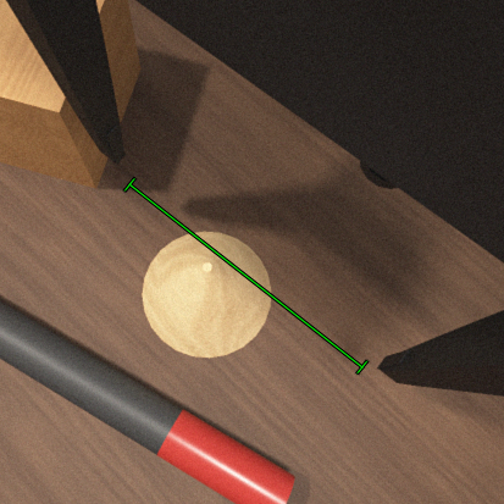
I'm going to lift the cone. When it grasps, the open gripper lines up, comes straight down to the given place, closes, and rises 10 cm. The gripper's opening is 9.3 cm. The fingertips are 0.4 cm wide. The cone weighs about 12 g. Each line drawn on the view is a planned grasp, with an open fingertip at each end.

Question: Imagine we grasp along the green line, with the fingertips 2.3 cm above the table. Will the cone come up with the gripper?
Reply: No
